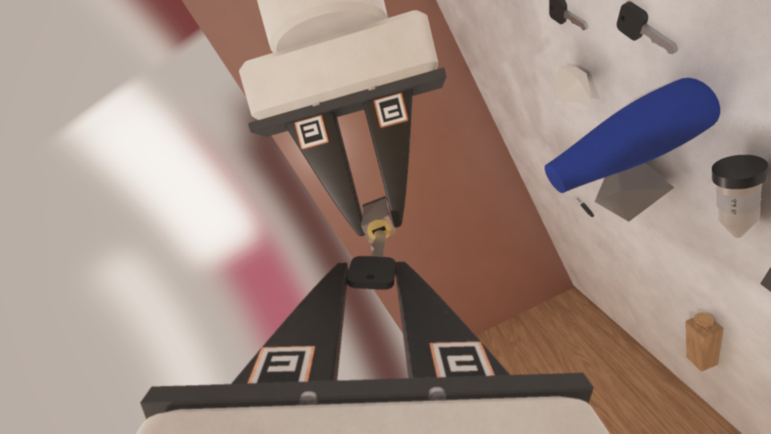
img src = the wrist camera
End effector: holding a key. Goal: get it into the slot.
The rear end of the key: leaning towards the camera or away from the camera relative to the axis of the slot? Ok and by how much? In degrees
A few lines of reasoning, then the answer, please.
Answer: Tip at [379, 232]
50 mm back along its center line: [369, 282]
If it were straight, that would be at [384, 279]
The difference has a component of 2.2 px away from the camera
At about 1.8 px/mm, that's 2.2 / 1.8 = 1.2 mm
Its rear end leans asin(1.2 / 50) = 1° that way, so its tip points towards the camera
Final answer: away, 1 deg
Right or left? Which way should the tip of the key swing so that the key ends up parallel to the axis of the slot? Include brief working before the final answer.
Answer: Tip at [379, 232]
50 mm back along its center line: [369, 282]
If it were straight, that would be at [384, 279]
The difference has a component of 14.5 px left
At about 2.14 px/mm, that's 14.5 / 2.14 = 6.8 mm
Its rear end leans asin(6.8 / 50) = 8° that way, so its tip points right
Final answer: left
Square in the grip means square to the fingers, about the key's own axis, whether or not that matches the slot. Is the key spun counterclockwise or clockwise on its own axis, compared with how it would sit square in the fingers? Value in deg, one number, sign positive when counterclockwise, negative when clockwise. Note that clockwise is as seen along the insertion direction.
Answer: 0
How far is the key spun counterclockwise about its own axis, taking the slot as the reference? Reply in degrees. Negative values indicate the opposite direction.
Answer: -22
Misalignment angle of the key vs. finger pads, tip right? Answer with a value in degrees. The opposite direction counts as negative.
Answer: 7
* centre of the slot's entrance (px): [379, 230]
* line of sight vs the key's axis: 29 deg
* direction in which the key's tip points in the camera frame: [0.08, -0.43, 0.90]
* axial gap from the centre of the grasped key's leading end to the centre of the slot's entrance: 0.4 mm
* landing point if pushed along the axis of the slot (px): [379, 232]
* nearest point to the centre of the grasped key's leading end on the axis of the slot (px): [379, 230]
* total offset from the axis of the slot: 1.3 mm
